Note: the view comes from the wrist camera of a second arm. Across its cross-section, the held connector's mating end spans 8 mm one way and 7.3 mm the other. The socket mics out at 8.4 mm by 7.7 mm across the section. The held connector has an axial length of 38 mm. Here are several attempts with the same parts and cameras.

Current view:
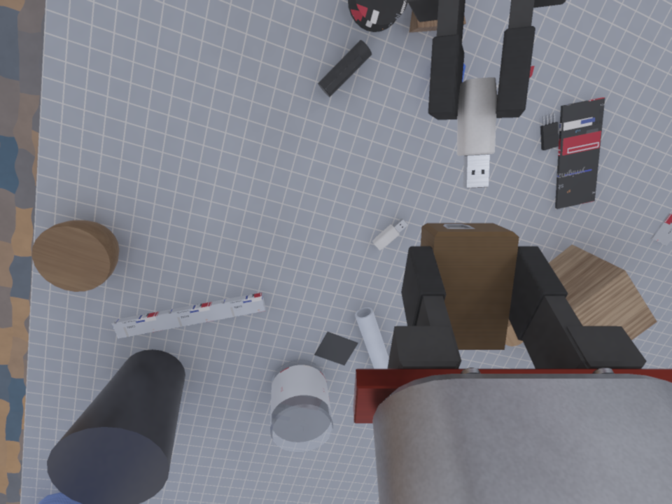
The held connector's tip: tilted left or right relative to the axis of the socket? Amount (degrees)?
Right, 3°
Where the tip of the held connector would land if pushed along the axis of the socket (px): (470, 226)

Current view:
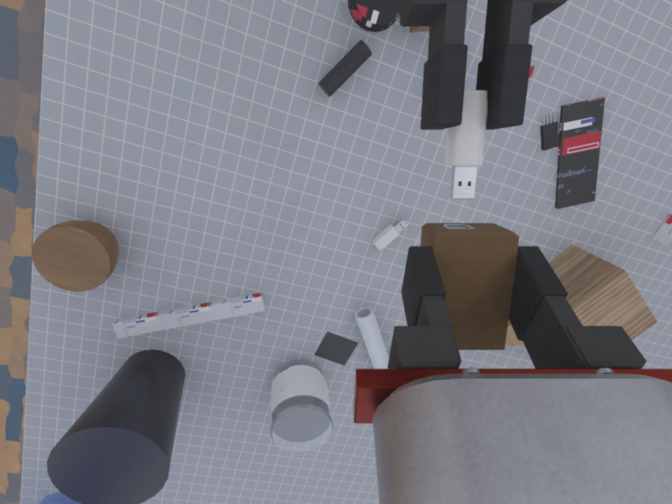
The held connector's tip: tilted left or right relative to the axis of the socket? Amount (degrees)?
0°
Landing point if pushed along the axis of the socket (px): (457, 226)

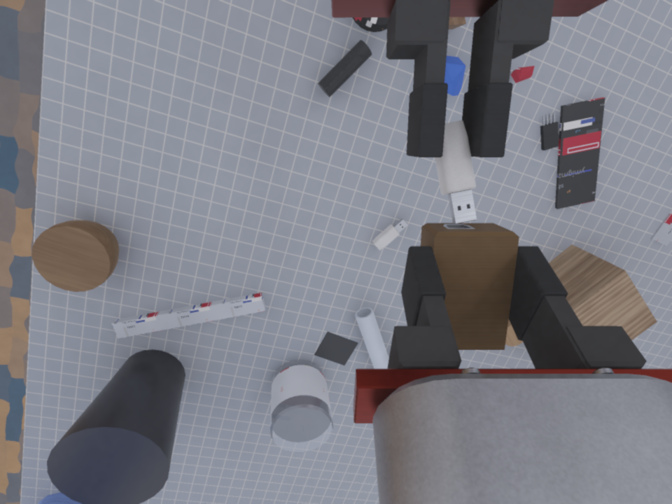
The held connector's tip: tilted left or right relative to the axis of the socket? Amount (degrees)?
Right, 14°
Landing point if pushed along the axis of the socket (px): (463, 226)

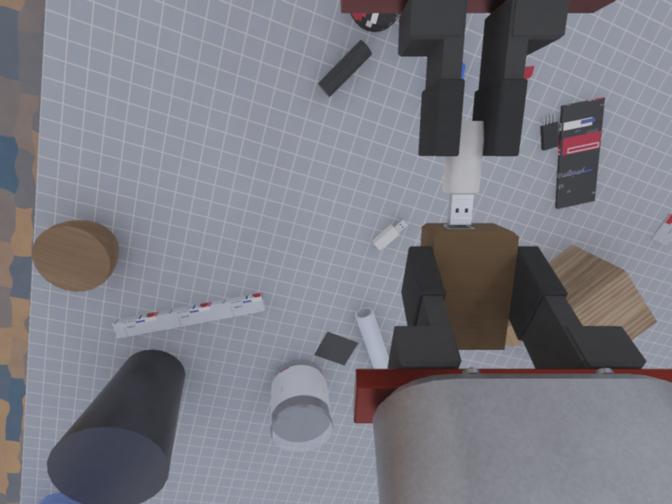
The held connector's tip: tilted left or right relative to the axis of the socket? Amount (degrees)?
0°
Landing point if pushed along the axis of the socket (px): (457, 226)

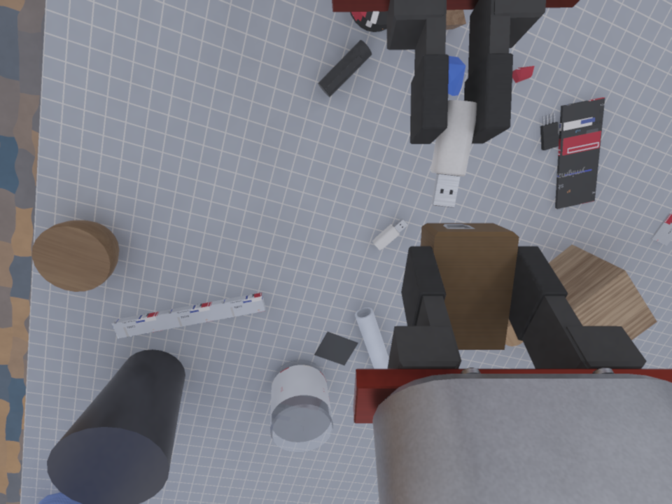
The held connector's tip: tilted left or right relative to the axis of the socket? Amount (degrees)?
Left, 6°
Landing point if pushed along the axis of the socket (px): (440, 225)

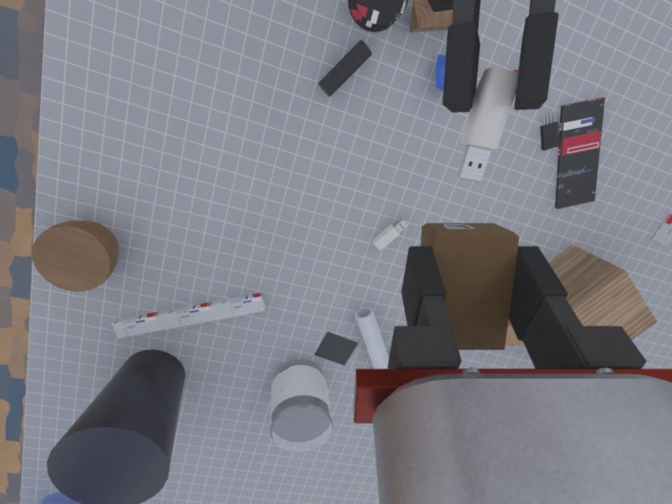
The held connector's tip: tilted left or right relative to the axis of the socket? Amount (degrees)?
Left, 12°
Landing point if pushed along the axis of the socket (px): (463, 226)
